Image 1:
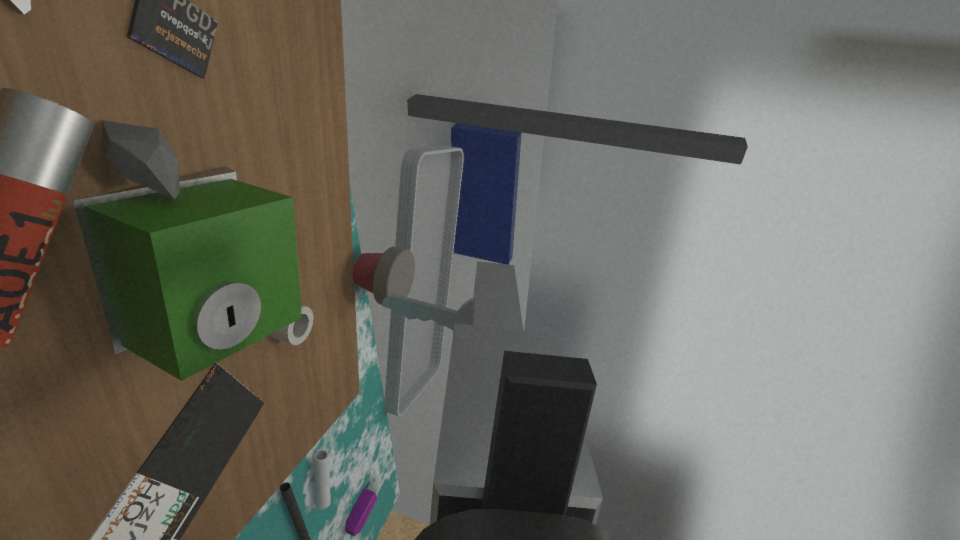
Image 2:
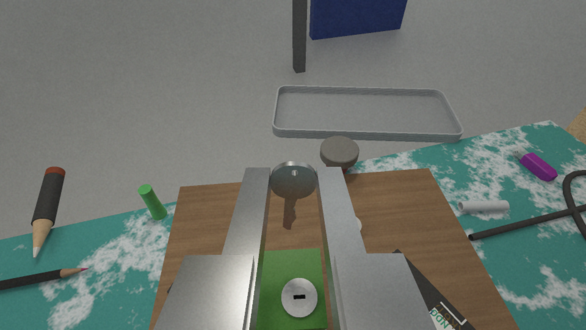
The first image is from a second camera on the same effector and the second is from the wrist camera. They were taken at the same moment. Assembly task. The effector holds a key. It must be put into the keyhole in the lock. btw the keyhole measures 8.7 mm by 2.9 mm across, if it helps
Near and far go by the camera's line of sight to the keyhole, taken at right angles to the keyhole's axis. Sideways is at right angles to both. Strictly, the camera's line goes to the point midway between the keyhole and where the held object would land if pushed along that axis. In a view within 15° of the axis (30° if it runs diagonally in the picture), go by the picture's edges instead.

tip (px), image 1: (383, 302)
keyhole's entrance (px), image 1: (231, 316)
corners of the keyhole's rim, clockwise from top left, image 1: (226, 307), (233, 304), (235, 324), (229, 327)
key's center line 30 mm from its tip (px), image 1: (455, 321)
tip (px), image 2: (288, 228)
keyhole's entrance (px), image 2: (299, 296)
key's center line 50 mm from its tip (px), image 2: (294, 171)
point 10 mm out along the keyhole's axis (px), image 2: (299, 294)
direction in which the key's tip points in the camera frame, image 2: [-0.08, 0.76, 0.64]
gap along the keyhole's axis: 44.0 mm
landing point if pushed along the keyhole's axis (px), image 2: (289, 248)
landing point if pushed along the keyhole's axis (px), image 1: (303, 271)

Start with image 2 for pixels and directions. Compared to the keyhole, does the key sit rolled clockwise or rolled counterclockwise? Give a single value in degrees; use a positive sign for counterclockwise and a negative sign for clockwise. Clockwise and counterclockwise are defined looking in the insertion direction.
-3

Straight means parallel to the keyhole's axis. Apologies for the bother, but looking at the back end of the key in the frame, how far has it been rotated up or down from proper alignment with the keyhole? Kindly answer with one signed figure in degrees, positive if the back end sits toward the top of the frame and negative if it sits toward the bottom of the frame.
+17°

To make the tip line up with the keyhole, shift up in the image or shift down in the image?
down

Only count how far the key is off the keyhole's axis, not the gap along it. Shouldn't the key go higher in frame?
No

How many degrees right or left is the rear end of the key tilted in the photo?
4° right.
